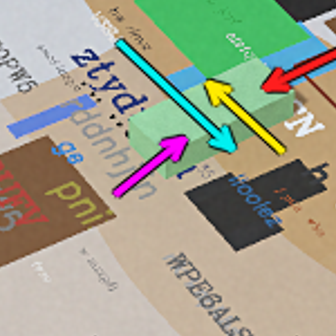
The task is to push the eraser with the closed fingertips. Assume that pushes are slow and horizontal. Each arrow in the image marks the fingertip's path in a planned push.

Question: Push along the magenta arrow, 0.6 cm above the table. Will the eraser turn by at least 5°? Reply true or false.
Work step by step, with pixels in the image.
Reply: The push goes from (117, 193) to (183, 139).
In the image, it goes mostly right.
The center of mass is at (211, 117).
The push's line passes through the center of mass.
Pushing right, through the center of mass, slides it with almost no turn.
Answer: false
